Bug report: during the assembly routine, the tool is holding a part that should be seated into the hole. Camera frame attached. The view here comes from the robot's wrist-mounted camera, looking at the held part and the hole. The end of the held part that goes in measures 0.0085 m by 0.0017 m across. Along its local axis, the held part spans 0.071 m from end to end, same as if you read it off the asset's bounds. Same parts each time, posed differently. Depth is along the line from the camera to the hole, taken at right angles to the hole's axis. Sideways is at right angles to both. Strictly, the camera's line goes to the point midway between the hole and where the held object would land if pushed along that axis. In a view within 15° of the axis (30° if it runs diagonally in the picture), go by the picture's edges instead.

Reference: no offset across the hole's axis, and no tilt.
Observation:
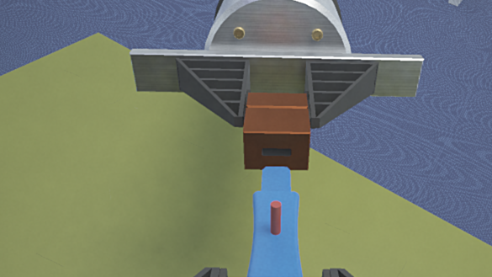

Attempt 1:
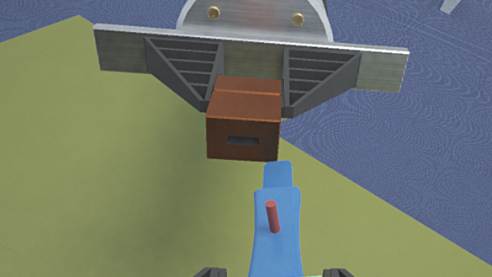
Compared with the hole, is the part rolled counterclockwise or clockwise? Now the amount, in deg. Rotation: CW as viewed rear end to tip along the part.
11 degrees counterclockwise

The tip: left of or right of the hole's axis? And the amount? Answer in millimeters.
11.1 mm right

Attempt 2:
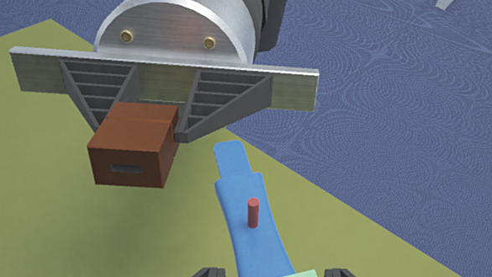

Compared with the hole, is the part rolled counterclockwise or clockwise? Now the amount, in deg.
2 degrees counterclockwise

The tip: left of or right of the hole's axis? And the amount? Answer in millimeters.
25.1 mm right

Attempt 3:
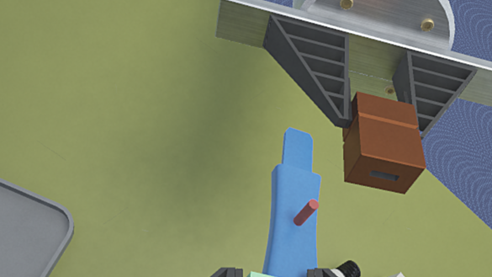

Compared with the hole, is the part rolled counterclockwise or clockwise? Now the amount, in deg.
9 degrees clockwise

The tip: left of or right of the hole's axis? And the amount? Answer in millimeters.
25.3 mm left

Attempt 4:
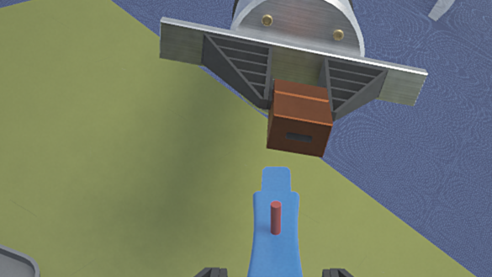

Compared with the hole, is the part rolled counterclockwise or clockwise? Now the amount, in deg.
10 degrees counterclockwise

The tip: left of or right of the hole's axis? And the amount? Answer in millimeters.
7.8 mm left

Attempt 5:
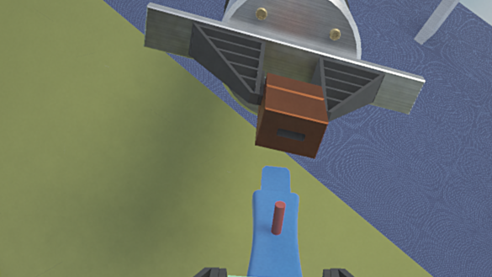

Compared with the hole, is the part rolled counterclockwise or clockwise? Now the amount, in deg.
8 degrees counterclockwise

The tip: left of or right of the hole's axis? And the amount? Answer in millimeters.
5.0 mm left

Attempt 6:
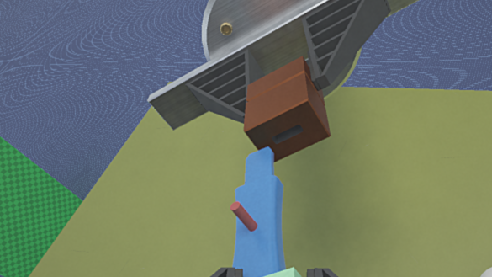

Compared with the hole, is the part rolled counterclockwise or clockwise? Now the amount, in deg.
3 degrees clockwise

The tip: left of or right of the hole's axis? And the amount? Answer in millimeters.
8.3 mm left

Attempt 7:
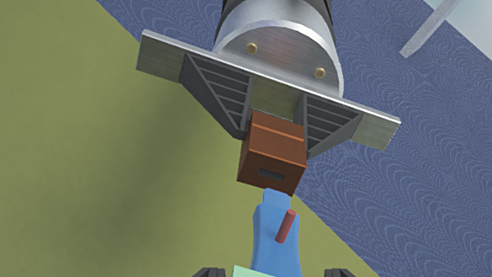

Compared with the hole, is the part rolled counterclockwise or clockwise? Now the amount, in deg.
0 degrees

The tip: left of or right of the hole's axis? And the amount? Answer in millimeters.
1.9 mm right
